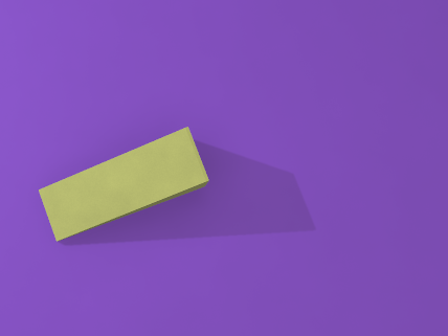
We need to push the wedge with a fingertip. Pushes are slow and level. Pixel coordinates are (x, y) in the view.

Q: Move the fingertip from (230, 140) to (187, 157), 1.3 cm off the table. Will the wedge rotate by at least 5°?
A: No
